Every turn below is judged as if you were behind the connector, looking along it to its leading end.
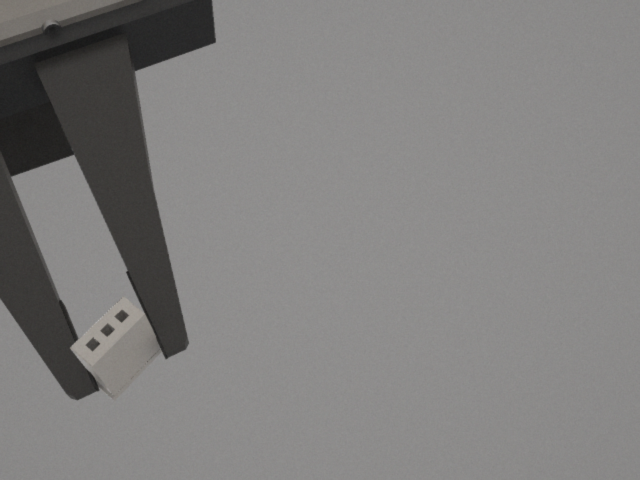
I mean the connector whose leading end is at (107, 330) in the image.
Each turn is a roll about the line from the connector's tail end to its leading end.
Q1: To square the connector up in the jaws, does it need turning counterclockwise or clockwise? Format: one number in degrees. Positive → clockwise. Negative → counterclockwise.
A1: -22.9
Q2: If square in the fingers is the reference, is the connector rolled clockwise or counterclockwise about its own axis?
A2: Clockwise
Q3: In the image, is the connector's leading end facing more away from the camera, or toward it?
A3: Toward
